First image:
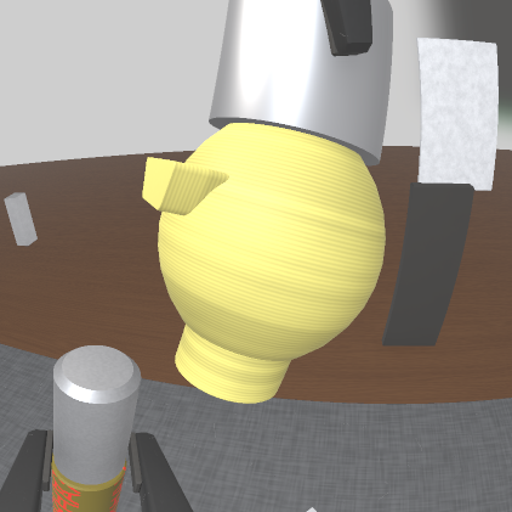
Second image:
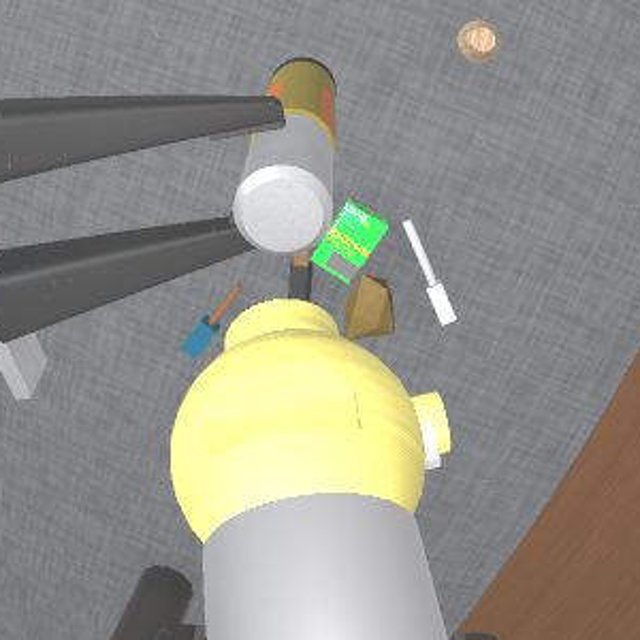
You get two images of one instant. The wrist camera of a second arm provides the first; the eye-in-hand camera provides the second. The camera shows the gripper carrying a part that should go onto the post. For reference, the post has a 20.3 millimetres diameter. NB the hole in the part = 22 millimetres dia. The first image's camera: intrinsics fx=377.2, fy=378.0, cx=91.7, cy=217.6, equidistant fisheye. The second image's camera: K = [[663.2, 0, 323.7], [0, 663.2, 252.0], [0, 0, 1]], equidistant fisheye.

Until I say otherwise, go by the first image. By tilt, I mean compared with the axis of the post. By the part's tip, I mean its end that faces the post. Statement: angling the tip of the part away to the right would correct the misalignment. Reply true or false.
true

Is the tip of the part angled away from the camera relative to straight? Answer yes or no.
no
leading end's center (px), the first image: (227, 371)
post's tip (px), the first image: (97, 366)
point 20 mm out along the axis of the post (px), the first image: (104, 290)
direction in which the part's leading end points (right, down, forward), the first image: [-0.20, 0.96, 0.18]
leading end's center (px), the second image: (282, 341)
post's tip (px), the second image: (282, 216)
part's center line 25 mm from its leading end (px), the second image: (294, 431)
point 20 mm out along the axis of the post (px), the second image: (274, 267)
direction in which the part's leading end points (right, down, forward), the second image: [-0.14, -0.59, 0.80]
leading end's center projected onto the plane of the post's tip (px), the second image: (282, 335)
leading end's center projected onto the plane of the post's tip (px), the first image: (224, 379)
